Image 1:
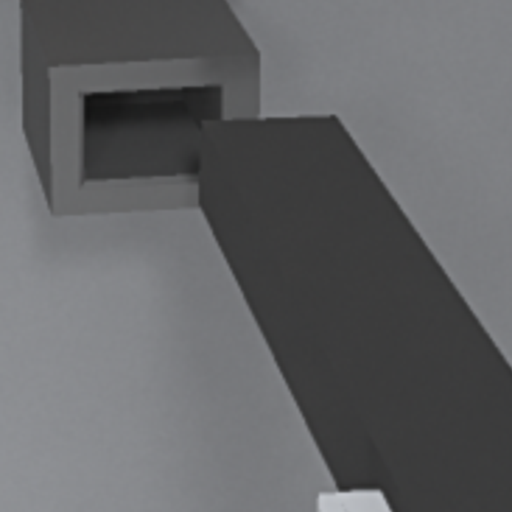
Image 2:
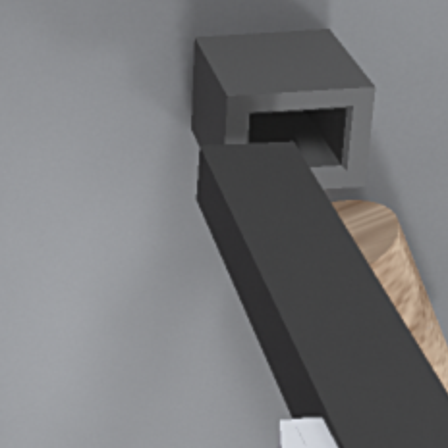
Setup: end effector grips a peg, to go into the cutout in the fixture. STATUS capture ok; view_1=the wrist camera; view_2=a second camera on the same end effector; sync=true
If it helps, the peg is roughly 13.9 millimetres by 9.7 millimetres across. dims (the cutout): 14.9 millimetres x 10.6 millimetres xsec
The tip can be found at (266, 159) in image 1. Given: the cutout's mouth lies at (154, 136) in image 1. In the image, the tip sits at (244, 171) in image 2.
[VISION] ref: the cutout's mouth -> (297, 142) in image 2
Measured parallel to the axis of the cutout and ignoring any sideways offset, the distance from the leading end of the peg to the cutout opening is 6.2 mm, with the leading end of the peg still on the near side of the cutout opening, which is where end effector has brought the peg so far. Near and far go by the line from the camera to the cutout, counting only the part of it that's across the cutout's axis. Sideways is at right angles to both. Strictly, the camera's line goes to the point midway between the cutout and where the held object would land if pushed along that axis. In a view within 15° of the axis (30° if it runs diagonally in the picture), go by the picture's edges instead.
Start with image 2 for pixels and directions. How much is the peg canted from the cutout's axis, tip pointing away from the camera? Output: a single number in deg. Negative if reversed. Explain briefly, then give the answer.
If it were straight, the peg would be seen about 39° from end-on
It's seen about 39° from end-on
Its tail end leans 39 - 39 = 0°
Answer: 0
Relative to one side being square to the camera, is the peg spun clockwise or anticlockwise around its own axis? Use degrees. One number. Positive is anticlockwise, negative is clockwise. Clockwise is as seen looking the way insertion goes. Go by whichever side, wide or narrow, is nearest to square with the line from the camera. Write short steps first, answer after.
Across its tip, its midline runs from (197, 173) to (291, 168)
Square to the camera, that would run from (201, 189) to (287, 151)
So it's rolled about 26° clockwise
Answer: -26
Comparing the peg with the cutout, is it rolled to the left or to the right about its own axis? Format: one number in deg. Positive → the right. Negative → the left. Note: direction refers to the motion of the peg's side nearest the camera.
+1
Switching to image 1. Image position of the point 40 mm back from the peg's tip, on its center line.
(422, 424)
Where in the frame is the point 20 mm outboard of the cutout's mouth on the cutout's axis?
(206, 245)
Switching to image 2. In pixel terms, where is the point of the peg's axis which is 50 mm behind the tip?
(387, 444)
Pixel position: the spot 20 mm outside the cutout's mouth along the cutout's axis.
(348, 224)
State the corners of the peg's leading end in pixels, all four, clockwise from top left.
(199, 145), (293, 141), (288, 195), (196, 199)
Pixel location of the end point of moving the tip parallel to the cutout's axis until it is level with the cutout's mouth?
(232, 147)
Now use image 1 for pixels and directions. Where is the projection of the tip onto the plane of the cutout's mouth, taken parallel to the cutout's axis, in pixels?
(248, 128)
